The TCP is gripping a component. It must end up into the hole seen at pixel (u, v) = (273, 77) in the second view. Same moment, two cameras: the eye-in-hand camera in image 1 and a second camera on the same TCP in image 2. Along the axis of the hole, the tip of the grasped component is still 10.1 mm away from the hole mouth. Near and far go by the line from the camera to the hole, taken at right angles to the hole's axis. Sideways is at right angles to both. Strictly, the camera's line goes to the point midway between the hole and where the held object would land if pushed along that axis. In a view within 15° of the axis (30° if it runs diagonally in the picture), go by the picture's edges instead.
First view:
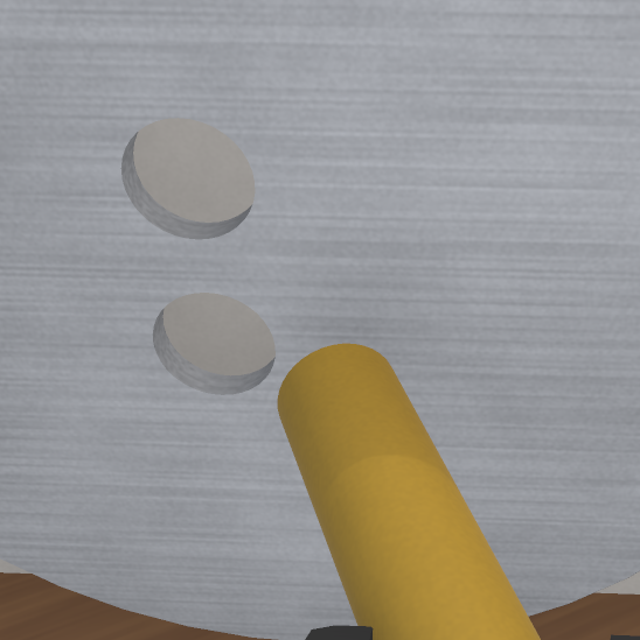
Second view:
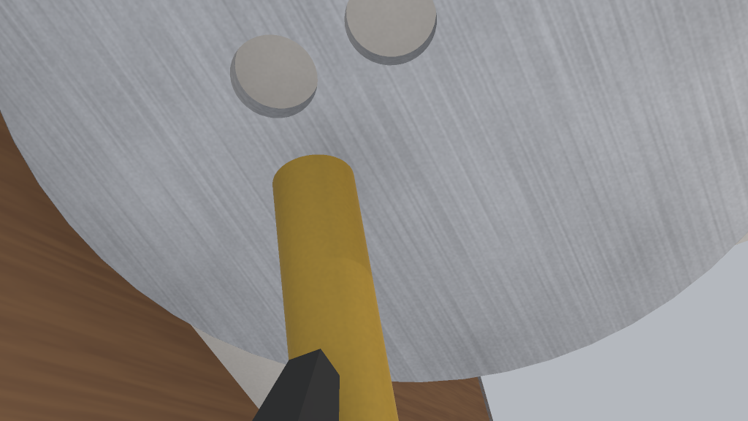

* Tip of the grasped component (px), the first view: [337, 395]
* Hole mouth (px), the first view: [214, 345]
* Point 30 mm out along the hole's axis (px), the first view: [144, 491]
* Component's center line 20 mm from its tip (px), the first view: [381, 490]
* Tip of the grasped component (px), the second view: [313, 182]
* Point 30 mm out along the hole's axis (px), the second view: [242, 149]
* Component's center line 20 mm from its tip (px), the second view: [325, 270]
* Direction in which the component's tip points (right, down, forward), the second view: [-0.15, -0.79, 0.60]
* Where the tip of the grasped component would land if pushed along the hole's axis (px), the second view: [319, 157]
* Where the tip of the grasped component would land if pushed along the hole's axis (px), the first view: [350, 351]

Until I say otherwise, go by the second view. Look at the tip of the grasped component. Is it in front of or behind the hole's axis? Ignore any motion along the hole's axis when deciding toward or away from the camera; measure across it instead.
Behind

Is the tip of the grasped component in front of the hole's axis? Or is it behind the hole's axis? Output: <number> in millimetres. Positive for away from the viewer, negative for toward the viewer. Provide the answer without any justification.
13.2

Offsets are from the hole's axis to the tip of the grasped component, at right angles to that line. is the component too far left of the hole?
no

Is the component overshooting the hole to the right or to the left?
right

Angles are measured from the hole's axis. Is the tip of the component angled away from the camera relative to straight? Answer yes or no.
no

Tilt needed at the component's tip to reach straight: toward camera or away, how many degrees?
Away, 17°

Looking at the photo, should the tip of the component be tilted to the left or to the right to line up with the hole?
To the right.

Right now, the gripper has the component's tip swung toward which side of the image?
Left

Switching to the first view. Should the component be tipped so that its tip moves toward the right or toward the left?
Its tip should move toward the right.

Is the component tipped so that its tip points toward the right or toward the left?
Its tip points toward the left.
